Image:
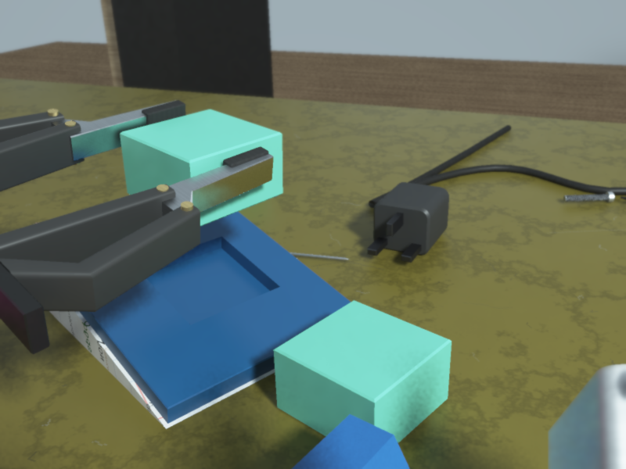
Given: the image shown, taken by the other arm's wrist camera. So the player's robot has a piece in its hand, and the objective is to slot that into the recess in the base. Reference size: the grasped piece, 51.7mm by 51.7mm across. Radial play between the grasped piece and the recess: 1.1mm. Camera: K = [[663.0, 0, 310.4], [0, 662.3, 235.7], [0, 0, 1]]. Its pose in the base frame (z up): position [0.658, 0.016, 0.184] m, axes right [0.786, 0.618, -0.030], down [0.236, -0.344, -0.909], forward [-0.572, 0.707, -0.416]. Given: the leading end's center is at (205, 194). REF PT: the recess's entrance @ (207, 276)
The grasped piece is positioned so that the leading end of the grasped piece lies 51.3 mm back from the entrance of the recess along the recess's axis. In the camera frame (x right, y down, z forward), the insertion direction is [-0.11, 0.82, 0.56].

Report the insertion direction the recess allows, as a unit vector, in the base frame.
[-0.21, 0.04, -0.98]
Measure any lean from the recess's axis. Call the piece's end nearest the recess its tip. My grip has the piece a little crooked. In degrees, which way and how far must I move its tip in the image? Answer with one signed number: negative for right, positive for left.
5°
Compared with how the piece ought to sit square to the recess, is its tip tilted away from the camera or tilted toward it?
Toward it
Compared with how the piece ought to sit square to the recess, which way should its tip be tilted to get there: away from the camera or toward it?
Away from the camera
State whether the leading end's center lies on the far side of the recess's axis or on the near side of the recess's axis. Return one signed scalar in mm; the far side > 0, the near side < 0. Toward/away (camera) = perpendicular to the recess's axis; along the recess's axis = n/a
-2.9
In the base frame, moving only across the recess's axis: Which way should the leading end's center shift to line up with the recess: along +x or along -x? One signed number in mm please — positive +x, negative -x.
-0.5
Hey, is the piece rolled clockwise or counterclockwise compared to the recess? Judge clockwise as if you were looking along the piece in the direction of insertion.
Counterclockwise
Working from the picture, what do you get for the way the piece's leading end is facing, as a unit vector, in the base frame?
[-0.06, 0.02, -1.00]
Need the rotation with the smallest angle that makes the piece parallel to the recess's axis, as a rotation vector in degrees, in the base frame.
[2, 9, 0]
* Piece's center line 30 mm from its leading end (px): (201, 133)
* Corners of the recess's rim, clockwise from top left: (135, 266), (221, 236), (280, 286), (190, 325)
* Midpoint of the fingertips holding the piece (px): (221, 138)
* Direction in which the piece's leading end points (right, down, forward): [-0.01, 0.89, 0.46]
